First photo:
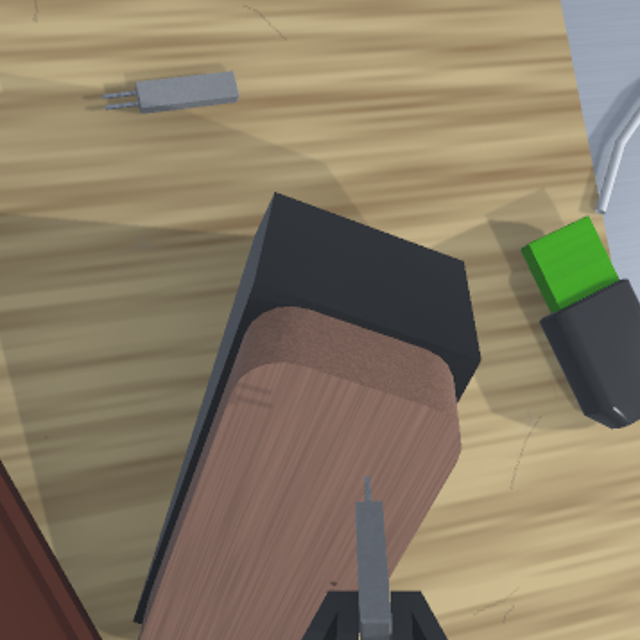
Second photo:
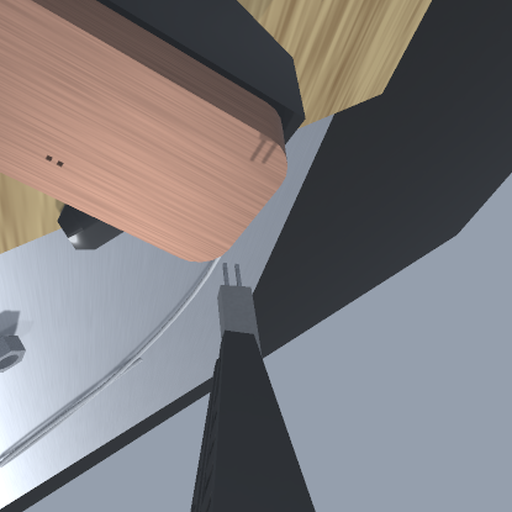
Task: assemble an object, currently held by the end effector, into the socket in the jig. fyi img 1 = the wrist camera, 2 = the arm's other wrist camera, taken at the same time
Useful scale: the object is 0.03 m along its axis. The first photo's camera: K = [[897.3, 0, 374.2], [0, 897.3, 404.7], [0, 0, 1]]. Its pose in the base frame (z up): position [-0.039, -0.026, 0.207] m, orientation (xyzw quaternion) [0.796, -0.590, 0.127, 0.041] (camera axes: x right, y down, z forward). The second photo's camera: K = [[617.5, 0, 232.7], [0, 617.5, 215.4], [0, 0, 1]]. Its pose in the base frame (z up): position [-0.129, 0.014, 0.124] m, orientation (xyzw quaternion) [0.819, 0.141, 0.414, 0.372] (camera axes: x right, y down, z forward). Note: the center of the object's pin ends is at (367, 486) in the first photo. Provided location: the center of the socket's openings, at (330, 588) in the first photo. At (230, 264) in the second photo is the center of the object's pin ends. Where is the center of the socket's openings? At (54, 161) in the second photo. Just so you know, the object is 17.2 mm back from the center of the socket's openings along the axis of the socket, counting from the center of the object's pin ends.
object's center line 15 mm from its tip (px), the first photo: (371, 553)
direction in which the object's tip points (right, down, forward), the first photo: [-0.04, -0.50, 0.86]
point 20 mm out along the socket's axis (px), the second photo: (29, 215)
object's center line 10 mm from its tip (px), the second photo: (235, 300)
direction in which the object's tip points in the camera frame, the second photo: [-0.09, -0.63, 0.77]
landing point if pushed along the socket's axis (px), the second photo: (230, 215)
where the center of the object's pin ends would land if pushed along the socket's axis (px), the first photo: (368, 414)
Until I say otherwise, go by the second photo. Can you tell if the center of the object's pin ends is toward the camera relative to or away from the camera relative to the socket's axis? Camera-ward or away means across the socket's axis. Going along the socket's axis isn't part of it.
away
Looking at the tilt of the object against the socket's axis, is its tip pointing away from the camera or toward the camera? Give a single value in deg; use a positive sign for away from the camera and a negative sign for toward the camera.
-2
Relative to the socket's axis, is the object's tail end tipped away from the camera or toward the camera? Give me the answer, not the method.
away
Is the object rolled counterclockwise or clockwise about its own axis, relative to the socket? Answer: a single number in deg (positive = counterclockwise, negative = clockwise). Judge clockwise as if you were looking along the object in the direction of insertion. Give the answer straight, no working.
22
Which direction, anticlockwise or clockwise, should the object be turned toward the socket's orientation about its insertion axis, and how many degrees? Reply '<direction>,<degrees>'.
clockwise,22
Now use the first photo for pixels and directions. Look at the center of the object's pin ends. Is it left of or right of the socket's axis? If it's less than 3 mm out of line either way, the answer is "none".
right
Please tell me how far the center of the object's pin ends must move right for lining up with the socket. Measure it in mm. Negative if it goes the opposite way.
-5.3
